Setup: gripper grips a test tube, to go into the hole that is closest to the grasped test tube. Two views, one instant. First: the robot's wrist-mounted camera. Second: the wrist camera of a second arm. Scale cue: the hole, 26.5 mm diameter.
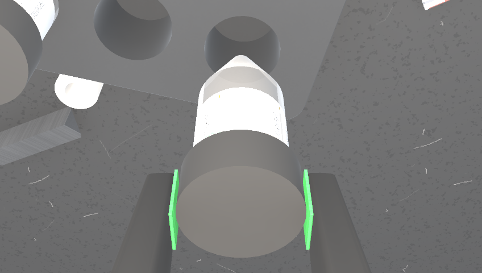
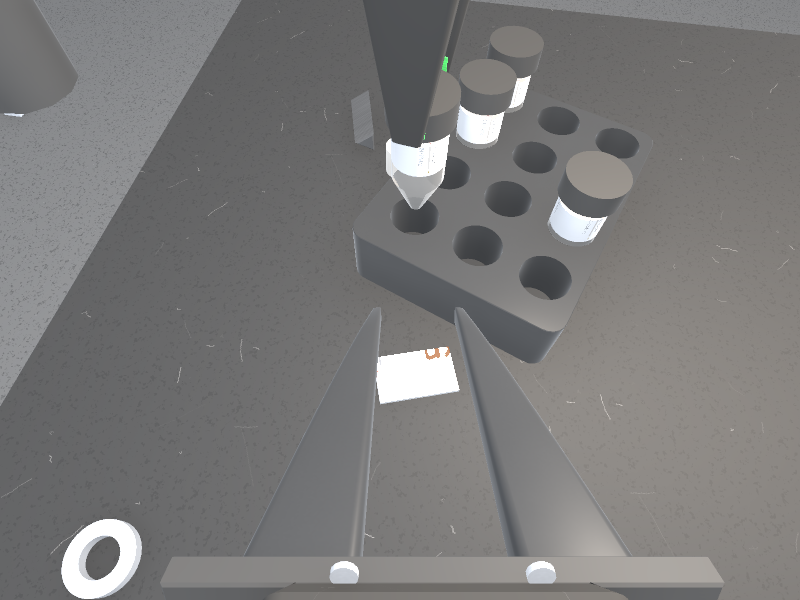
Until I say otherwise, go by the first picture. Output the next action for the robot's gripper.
It's lined up and straight, so slide it straight in.
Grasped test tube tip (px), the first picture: (240, 63)
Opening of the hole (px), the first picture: (242, 51)
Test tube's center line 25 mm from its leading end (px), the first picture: (240, 106)
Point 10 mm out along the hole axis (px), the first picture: (241, 66)
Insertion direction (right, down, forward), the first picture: [0.02, -0.62, 0.79]
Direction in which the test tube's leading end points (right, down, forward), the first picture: [0.00, -0.62, 0.79]
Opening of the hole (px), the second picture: (414, 215)
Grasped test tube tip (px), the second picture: (415, 204)
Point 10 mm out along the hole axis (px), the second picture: (415, 203)
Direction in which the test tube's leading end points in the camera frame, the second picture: [-0.01, 0.49, 0.87]
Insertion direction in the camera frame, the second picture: [-0.02, 0.50, 0.86]
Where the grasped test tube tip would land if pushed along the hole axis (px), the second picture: (415, 215)
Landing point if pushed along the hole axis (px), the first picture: (241, 51)
